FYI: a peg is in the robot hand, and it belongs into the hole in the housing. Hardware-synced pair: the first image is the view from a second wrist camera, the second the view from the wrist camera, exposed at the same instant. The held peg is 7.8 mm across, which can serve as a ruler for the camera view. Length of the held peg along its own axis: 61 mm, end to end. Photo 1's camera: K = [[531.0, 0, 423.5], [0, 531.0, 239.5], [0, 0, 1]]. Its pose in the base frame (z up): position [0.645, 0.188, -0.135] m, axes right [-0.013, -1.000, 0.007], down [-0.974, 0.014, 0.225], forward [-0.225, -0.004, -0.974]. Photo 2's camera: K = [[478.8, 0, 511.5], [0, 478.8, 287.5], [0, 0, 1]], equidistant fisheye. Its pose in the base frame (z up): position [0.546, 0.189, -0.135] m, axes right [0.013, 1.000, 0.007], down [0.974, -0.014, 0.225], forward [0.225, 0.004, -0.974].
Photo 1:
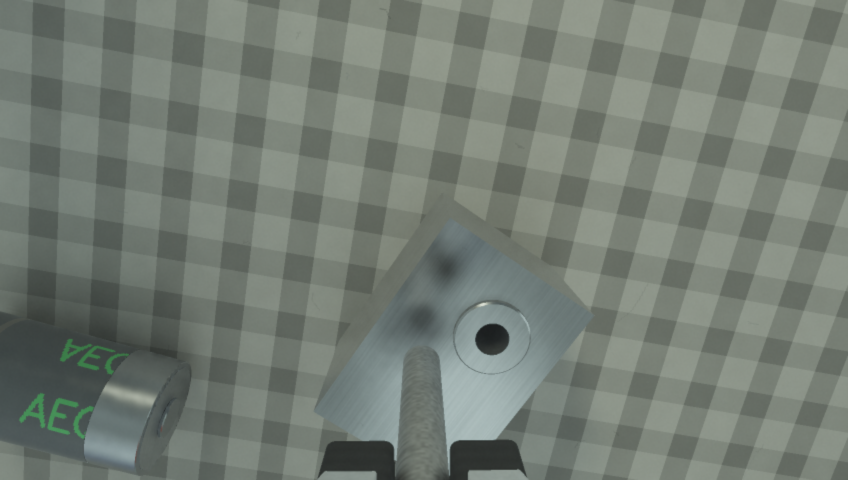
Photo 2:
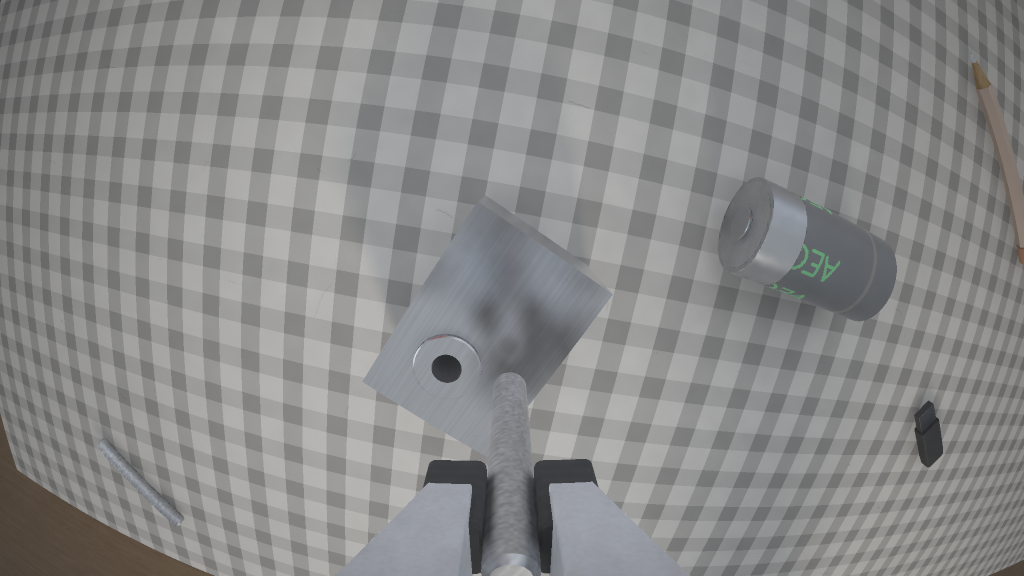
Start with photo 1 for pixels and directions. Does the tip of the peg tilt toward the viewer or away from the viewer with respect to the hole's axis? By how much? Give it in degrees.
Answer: 0°
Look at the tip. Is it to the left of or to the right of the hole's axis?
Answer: Left
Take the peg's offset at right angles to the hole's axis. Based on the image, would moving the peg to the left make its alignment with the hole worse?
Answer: Yes
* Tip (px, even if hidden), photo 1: x=421, y=360
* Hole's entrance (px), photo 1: x=492, y=339
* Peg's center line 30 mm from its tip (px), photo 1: x=422, y=444
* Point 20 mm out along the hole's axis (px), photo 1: x=505, y=381
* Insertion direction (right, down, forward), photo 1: [-0.01, -0.23, 0.97]
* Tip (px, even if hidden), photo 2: x=509, y=385
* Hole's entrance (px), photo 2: x=446, y=368
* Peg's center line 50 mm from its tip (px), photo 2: x=510, y=525
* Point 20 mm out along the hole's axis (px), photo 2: x=435, y=403
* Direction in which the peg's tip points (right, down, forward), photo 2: [-0.01, -0.23, 0.97]
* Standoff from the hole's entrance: 10.4 mm
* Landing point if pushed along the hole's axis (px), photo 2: x=509, y=368
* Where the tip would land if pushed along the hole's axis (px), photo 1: x=421, y=340
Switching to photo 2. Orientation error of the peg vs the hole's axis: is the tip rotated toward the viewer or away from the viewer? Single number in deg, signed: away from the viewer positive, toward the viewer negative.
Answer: 0
